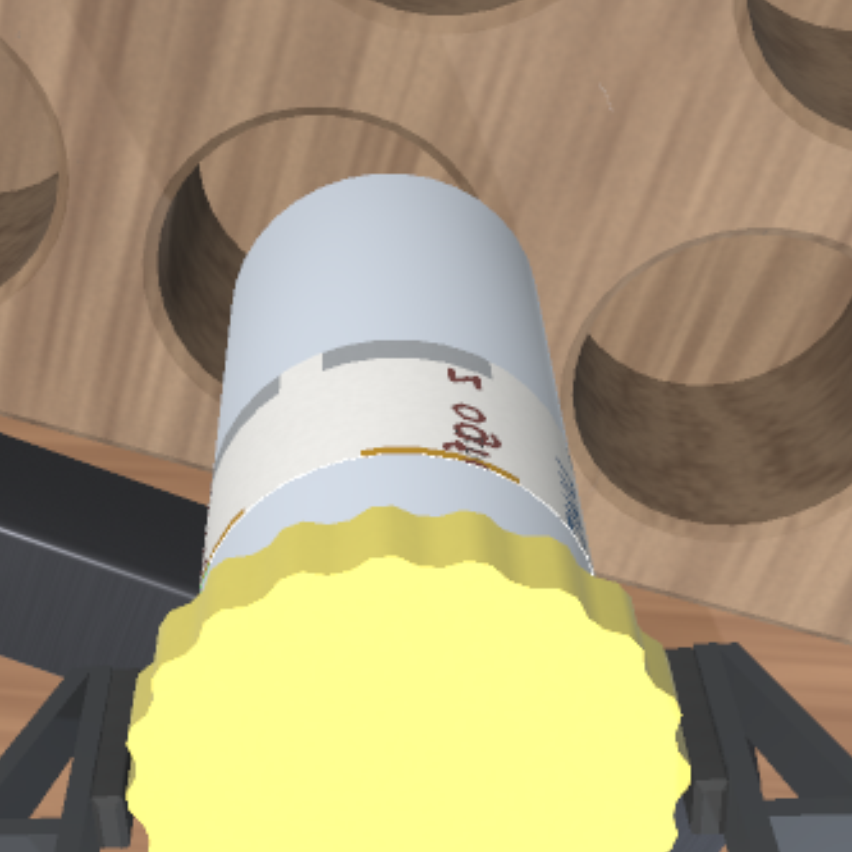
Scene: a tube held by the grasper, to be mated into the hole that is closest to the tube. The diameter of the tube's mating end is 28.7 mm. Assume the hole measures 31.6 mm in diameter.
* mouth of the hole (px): (317, 279)
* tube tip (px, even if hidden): (382, 313)
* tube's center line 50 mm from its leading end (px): (395, 615)
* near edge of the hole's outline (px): (340, 122)
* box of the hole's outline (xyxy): [156, 121, 484, 422]
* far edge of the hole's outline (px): (297, 420)
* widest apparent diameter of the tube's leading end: 274 px
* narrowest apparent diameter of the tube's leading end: 245 px
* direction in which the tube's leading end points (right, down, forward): [0.09, -0.57, 0.82]
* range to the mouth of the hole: 17.9 cm
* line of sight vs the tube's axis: 26 degrees
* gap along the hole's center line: 2.1 mm
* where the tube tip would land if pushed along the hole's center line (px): (384, 303)

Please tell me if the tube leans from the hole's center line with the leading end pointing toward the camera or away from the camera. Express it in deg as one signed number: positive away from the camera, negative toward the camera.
1

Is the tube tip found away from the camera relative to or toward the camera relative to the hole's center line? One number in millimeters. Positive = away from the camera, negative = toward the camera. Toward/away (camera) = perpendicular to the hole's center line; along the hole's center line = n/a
1.5

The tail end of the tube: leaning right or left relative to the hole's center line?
right

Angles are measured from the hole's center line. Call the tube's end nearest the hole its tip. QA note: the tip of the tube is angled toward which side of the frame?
Left
